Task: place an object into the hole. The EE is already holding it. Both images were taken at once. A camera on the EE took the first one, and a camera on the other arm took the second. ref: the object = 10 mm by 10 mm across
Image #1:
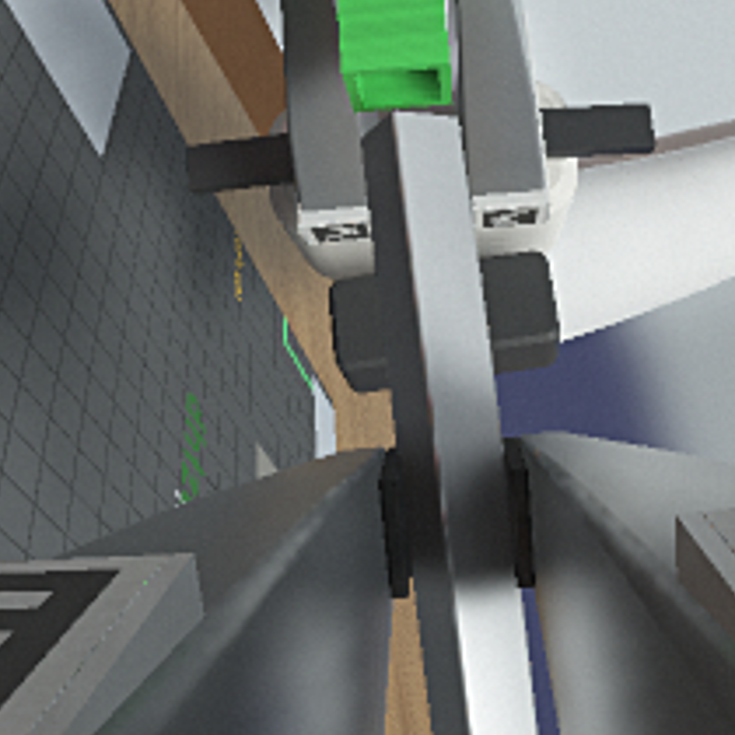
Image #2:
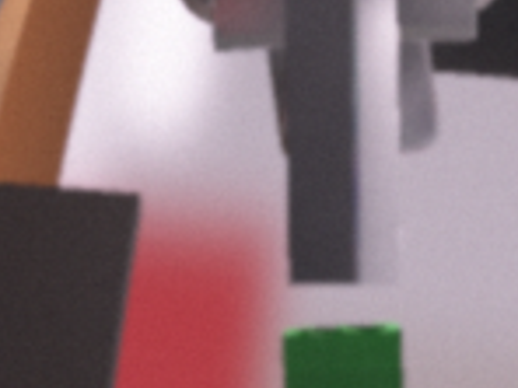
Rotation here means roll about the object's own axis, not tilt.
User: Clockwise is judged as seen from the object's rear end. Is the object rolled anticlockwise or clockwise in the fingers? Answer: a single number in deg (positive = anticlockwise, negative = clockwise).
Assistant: -32

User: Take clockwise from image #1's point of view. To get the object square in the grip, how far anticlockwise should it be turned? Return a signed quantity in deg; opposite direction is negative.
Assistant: 32

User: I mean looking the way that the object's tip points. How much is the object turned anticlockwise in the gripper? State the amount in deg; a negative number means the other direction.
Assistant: -32
